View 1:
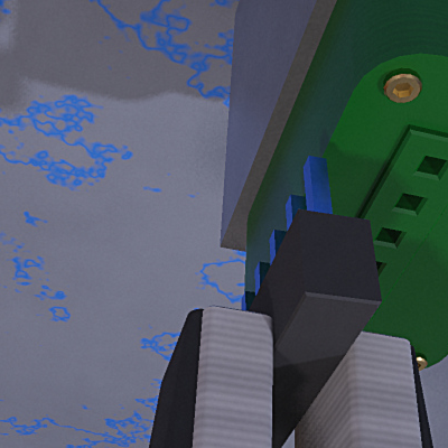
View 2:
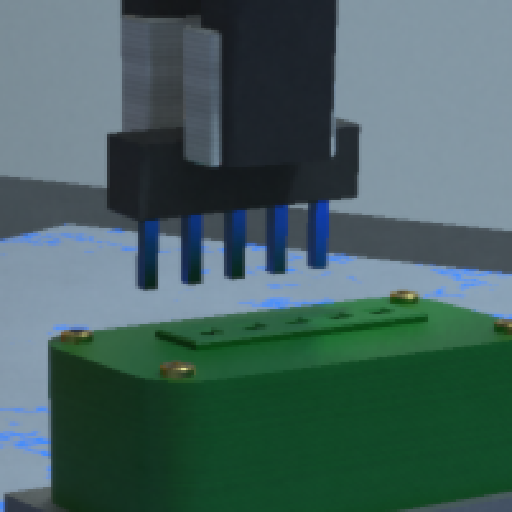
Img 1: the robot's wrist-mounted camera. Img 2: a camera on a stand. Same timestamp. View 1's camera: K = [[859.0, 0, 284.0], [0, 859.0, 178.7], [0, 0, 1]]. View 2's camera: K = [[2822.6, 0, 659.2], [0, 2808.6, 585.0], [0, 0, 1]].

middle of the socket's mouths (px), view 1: (389, 238)
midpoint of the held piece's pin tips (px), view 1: (279, 235)
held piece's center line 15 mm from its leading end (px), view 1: (285, 325)
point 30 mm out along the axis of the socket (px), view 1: (408, 419)
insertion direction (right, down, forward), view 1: [0.00, -0.73, 0.68]
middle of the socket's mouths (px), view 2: (295, 320)
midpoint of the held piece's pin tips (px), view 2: (234, 277)
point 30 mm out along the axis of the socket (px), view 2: (295, 128)
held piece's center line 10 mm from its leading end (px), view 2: (235, 216)
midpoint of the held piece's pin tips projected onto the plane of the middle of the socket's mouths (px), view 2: (234, 301)
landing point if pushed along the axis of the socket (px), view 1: (279, 214)

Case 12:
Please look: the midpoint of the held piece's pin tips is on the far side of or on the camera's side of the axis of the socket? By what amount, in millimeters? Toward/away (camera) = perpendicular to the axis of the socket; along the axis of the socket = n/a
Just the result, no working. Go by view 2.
far side, 14.6 mm

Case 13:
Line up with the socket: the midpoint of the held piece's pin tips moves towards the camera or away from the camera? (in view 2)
towards

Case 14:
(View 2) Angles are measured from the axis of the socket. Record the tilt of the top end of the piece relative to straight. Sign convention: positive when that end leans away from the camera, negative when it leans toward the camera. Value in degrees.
-3°

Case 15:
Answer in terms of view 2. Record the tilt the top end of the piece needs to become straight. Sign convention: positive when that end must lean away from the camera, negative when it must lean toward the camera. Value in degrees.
3°

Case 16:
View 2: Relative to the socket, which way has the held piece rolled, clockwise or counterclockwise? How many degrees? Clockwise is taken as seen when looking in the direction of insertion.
0 degrees

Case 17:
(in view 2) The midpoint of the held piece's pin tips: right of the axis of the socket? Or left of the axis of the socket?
left

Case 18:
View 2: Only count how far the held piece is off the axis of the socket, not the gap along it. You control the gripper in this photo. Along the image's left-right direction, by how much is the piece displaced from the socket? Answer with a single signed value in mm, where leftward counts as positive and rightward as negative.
+9.5 mm

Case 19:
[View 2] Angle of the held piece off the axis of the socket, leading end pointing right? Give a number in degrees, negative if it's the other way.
-1

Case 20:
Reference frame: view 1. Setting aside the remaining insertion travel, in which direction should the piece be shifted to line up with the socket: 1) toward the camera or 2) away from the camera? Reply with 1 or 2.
2

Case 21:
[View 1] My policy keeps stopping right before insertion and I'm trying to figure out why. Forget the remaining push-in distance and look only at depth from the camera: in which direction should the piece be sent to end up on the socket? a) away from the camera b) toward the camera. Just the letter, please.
a
